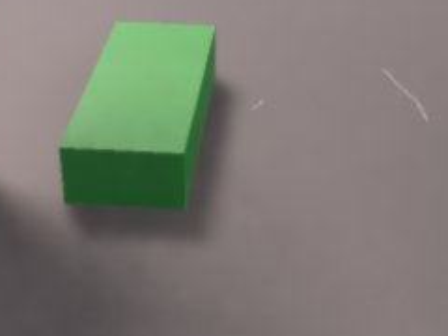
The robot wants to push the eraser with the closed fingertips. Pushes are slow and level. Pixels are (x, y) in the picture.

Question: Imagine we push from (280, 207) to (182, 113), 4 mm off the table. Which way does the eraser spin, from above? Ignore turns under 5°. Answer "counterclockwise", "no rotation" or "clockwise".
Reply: no rotation
